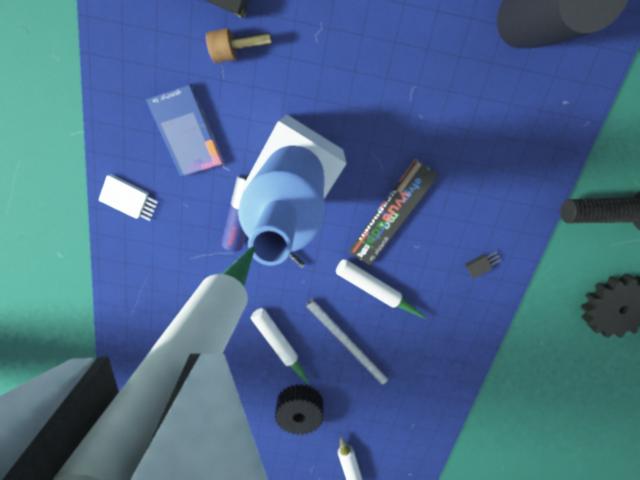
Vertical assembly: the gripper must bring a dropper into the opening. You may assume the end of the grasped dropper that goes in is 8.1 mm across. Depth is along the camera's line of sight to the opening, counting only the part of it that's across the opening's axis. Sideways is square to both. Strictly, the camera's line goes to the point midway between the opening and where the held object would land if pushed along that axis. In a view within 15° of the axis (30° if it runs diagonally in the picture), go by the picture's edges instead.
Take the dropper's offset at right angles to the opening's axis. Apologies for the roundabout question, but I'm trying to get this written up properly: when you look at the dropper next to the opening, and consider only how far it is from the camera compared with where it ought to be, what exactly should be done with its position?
Move it closer to the camera
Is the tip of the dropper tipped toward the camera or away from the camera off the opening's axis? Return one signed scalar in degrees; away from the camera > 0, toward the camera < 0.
-2
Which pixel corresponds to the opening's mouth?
(270, 246)
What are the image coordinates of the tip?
(252, 248)
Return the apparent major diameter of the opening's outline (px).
35 px
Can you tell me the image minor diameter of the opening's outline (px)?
31 px
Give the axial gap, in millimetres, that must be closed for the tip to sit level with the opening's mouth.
1.2 mm
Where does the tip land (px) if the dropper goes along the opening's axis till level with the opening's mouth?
(253, 246)
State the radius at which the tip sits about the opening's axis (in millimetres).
5.1 mm
